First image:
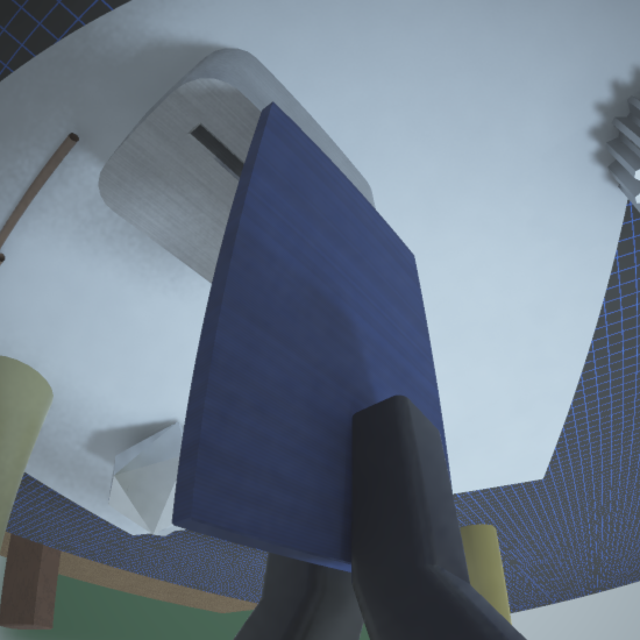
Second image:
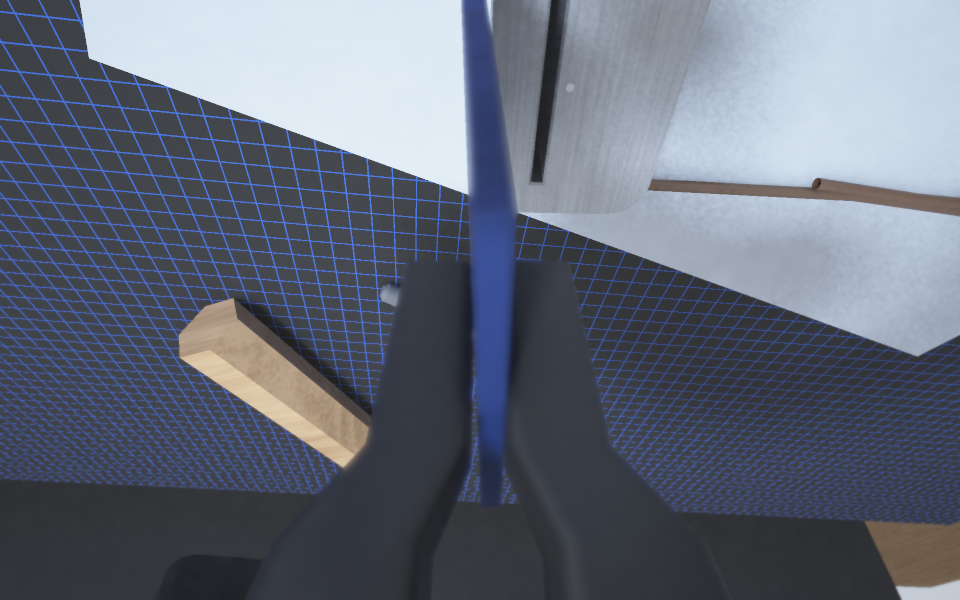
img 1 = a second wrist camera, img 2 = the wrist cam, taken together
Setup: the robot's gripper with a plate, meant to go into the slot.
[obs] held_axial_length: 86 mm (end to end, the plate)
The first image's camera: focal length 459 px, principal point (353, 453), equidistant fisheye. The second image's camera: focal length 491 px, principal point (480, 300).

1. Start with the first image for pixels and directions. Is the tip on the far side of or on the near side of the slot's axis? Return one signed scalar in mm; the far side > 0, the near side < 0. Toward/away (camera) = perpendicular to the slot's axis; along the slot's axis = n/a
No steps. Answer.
-7.4
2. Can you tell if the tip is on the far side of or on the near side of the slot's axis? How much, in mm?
near side, 7.4 mm
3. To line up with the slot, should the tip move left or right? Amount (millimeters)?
left, 18.0 mm
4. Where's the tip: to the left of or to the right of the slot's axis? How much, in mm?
right, 18.0 mm
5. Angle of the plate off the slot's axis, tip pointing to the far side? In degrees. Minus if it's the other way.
-3
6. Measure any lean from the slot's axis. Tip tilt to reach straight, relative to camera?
3° away from the camera.
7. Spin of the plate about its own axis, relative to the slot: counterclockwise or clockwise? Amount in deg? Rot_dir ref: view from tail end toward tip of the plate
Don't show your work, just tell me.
counterclockwise, 2°
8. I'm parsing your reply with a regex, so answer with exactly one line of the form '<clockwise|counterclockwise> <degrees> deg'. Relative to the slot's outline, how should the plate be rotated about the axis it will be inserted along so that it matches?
clockwise 2 deg
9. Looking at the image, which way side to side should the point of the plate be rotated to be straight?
Left
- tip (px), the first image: (348, 187)
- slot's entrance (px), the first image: (273, 202)
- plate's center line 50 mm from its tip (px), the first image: (356, 348)
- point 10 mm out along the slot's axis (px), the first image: (271, 222)
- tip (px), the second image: (470, 73)
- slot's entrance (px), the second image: (548, 86)
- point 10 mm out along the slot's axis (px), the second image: (552, 107)
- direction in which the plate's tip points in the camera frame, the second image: [-0.04, -0.74, 0.67]
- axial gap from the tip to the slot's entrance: 5.7 mm
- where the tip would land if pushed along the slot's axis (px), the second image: (471, 62)
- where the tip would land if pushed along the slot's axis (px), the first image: (346, 176)
